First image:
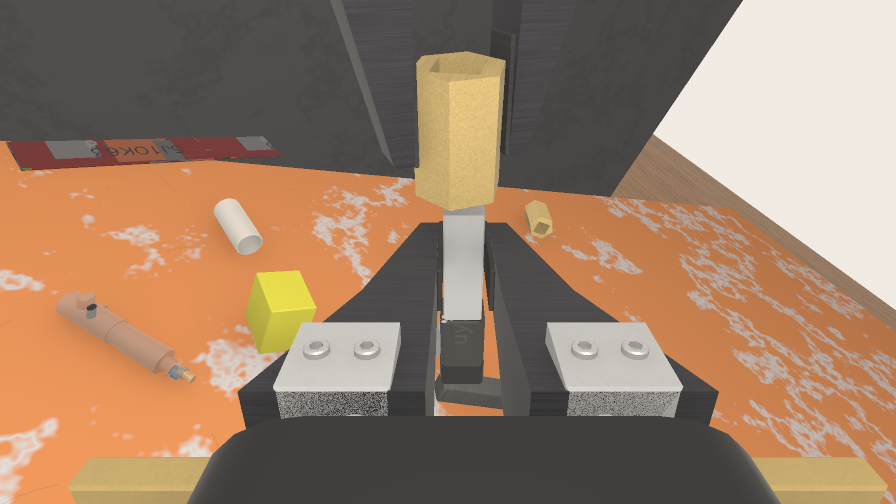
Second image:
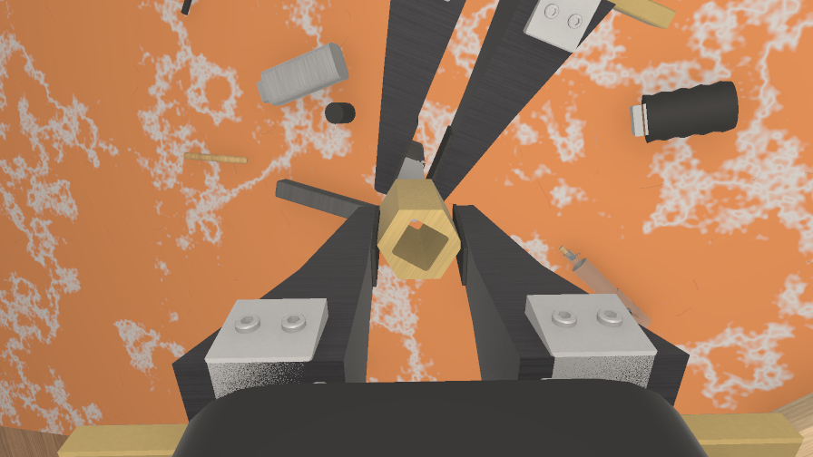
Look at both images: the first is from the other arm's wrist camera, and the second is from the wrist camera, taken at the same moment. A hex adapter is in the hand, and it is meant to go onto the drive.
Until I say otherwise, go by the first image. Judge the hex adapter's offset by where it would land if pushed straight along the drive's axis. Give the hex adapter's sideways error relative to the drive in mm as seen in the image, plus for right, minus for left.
-2 mm
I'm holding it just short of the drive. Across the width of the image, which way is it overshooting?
To the left.
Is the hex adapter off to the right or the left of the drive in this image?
The left
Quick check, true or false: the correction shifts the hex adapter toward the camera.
False
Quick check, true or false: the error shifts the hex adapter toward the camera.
True
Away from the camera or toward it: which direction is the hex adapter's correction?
Away from the camera.
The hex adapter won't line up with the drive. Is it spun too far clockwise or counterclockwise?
It's spun 11° too far clockwise.
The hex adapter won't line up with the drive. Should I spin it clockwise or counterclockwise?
Spin it 11° counterclockwise.
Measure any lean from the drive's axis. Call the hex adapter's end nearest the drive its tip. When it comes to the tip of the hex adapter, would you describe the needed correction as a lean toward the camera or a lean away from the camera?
Toward
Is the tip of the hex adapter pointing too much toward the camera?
No
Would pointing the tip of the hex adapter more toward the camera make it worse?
No
